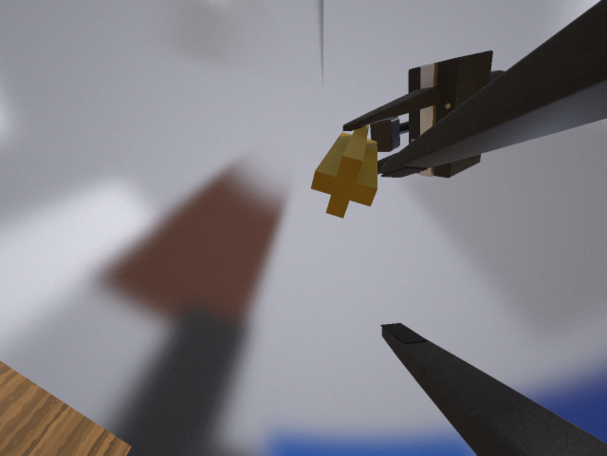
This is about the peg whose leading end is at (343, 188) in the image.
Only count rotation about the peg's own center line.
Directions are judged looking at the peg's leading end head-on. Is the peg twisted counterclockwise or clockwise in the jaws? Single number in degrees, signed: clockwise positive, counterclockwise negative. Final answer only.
+24
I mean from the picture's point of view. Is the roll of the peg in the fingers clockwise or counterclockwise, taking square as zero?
clockwise
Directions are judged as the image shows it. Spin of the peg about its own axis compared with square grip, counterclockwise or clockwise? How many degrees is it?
clockwise, 24°
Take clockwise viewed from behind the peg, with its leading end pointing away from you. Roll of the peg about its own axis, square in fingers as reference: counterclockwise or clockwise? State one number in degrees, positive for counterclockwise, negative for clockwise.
+24
